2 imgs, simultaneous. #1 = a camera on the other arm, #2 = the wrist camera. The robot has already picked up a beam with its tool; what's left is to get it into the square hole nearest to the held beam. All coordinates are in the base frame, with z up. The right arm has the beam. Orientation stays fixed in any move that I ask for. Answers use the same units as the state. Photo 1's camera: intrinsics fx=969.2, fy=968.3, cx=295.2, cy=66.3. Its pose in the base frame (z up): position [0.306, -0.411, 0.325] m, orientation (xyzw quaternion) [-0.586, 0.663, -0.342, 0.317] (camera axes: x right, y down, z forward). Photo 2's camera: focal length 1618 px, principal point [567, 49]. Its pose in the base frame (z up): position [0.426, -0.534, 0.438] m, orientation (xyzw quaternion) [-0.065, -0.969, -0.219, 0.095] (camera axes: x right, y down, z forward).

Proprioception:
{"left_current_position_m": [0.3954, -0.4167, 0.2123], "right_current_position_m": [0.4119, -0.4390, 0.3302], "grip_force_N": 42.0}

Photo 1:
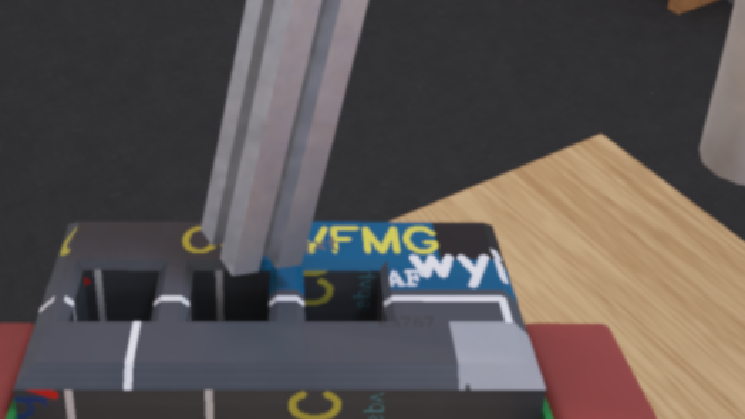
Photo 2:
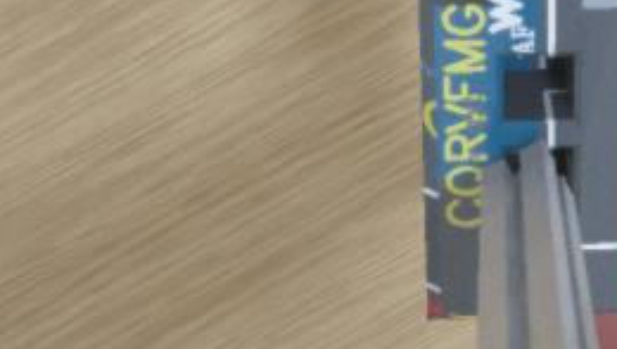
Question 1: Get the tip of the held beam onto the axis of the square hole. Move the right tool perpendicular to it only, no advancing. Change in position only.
[-0.0017, 0.0029, 0.0004]
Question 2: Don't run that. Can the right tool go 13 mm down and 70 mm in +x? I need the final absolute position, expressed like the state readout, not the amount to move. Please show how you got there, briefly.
Now at [0.4119, -0.4390, 0.3302]
Move by [0.0700, 0.0000, -0.0130]
x: 0.4119 + 0.0700 = 0.4819
y: -0.4390 + 0.0000 = -0.4390
z: 0.3302 - 0.0130 = 0.3172
So: [0.4819, -0.4390, 0.3172]
